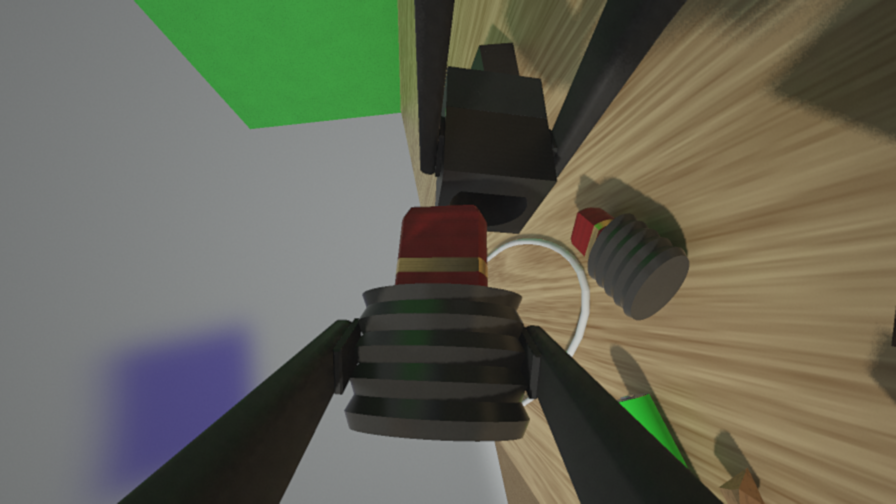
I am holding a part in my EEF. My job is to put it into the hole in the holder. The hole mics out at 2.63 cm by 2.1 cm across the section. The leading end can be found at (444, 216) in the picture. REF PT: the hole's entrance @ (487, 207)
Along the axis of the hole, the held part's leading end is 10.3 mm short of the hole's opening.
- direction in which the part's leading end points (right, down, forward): [0.04, -0.92, 0.40]
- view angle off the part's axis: 60°
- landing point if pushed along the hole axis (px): (445, 188)
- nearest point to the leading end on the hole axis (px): (488, 234)
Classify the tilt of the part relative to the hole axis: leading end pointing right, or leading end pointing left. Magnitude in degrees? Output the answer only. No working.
right, 1°
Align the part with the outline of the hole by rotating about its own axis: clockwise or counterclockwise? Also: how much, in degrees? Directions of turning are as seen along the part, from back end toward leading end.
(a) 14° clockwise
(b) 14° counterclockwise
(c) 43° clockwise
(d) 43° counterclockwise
a
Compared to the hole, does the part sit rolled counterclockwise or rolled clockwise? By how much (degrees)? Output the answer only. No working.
counterclockwise, 14°
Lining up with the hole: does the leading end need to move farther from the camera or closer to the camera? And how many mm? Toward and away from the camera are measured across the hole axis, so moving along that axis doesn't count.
farther, 11.2 mm
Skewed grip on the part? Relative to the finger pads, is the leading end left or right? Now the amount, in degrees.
right, 1°
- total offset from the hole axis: 17.6 mm
